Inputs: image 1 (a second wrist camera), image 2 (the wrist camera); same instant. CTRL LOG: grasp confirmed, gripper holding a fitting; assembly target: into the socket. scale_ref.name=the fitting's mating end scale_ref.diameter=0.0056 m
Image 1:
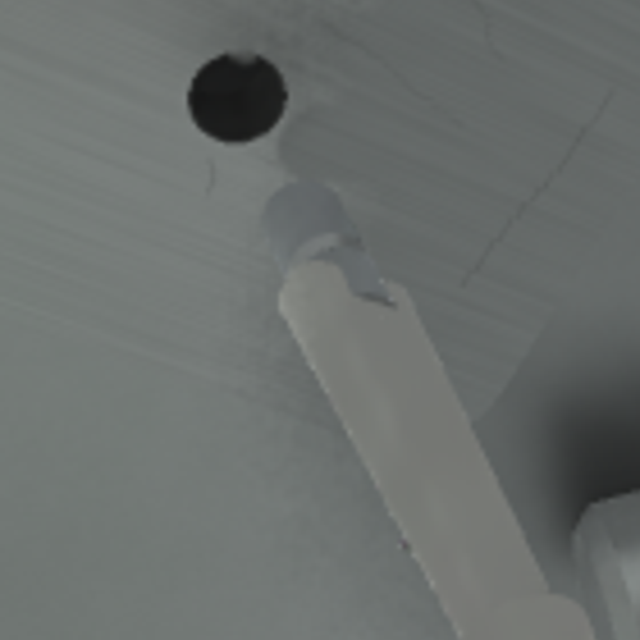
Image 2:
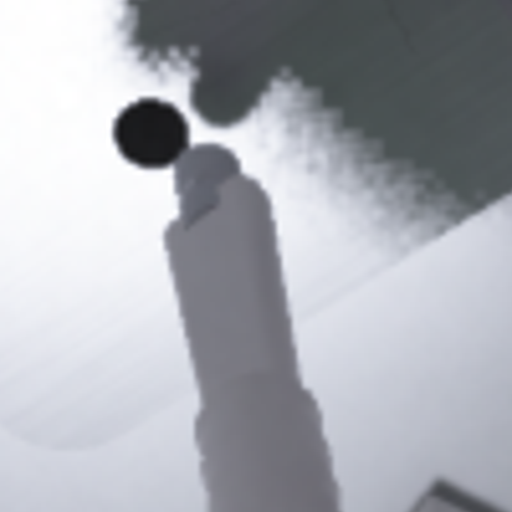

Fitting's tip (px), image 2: (207, 173)
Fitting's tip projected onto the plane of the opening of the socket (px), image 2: (210, 130)
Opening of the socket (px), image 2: (151, 134)

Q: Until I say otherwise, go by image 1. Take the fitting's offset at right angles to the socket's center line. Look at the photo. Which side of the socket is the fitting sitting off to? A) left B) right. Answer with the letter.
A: B

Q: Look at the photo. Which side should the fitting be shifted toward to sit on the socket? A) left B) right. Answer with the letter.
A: A
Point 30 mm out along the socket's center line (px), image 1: (337, 365)

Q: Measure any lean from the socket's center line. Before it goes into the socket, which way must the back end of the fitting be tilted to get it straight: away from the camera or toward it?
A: The back end must be tilted 6° toward the camera.
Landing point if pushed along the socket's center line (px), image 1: (276, 152)

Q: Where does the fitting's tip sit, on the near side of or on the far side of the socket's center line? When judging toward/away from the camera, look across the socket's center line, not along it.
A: Far side

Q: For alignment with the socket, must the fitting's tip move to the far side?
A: No
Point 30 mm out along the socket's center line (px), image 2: (130, 321)
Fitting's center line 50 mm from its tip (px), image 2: (272, 499)
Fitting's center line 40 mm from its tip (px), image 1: (515, 635)
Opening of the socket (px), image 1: (237, 98)
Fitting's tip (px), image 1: (300, 215)

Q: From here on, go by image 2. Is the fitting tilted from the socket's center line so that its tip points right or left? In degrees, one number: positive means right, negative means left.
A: -6

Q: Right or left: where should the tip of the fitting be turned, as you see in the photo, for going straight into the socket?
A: right
